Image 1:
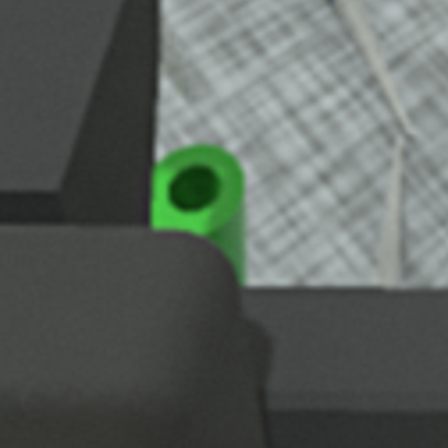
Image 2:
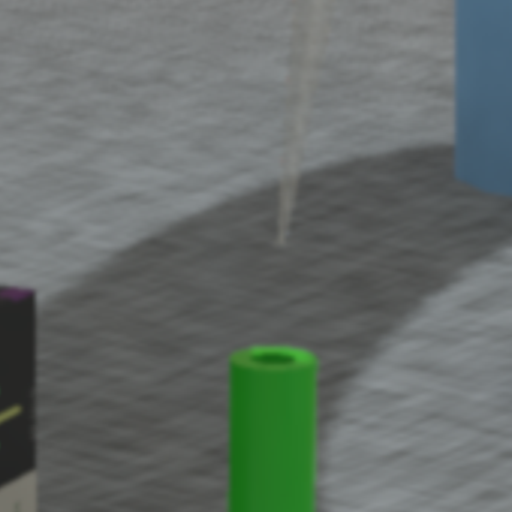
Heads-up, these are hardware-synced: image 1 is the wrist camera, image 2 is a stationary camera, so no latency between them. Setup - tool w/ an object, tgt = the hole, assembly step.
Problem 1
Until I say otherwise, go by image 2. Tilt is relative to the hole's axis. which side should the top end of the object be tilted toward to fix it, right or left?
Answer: left
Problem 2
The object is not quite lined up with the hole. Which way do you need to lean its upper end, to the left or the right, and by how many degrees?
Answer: To the left, 7°
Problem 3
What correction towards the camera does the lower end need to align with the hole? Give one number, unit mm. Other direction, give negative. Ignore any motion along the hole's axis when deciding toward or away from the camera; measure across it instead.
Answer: -2.2
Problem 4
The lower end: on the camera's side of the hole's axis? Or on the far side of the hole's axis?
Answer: camera's side
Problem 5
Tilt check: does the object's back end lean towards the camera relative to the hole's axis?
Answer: no
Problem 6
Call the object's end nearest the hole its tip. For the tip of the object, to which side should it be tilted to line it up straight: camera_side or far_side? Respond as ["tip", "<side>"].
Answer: ["tip", "far_side"]
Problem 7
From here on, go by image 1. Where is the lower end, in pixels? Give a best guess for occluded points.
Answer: (189, 97)
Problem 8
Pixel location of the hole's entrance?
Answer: (194, 188)
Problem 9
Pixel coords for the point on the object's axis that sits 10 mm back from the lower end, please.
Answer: (169, 62)
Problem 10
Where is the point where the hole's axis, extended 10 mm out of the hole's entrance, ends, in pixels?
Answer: (191, 149)
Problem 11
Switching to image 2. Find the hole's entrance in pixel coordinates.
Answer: (273, 358)
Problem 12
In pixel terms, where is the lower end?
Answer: (280, 244)
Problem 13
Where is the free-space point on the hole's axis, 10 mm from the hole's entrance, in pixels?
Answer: (274, 293)
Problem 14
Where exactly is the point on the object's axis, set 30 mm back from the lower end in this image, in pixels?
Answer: (308, 43)
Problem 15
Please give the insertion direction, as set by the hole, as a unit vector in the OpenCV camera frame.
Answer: [0.00, 0.99, 0.16]
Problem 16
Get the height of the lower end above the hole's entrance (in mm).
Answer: 18.0 mm
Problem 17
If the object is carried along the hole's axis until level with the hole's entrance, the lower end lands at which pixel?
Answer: (279, 362)
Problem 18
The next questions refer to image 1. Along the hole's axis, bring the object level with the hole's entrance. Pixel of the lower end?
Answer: (194, 172)
